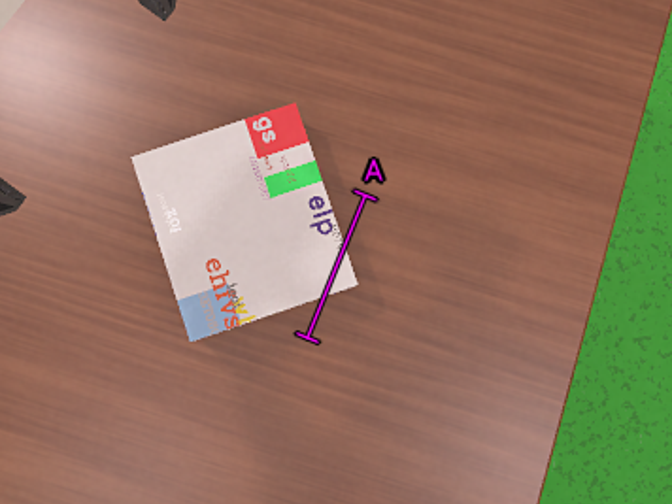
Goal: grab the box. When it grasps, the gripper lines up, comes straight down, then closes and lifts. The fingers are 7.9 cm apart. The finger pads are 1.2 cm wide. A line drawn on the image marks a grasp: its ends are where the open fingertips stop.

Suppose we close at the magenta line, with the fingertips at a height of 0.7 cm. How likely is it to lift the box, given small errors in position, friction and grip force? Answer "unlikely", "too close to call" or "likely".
unlikely
